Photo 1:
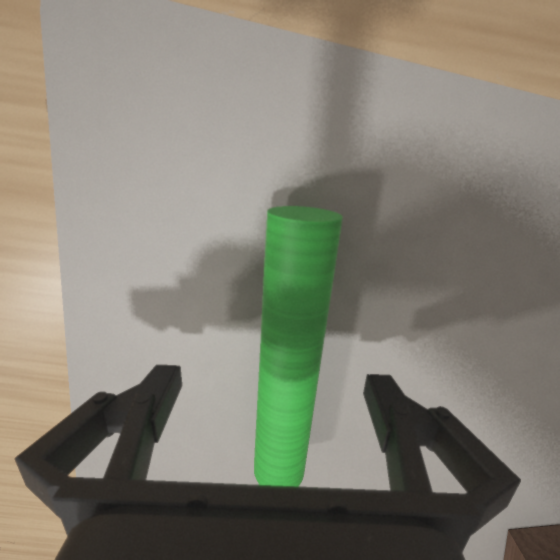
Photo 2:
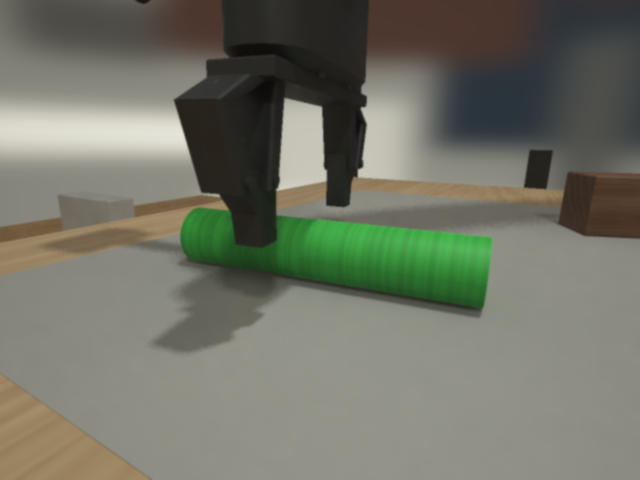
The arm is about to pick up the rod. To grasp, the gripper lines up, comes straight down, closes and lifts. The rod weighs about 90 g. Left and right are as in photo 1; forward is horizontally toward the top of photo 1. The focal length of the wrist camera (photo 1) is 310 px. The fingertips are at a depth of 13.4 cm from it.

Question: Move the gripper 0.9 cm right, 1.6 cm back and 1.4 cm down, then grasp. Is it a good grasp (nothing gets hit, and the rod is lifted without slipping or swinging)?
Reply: Yes

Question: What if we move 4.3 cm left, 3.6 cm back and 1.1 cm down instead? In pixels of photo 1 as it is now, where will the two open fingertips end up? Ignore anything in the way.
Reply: (112, 415) and (266, 422)

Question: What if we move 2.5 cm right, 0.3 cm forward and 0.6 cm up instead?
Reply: (236, 379) and (429, 388)

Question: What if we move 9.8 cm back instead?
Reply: (203, 515) and (345, 521)

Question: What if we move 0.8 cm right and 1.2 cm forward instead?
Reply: (198, 352) and (387, 361)
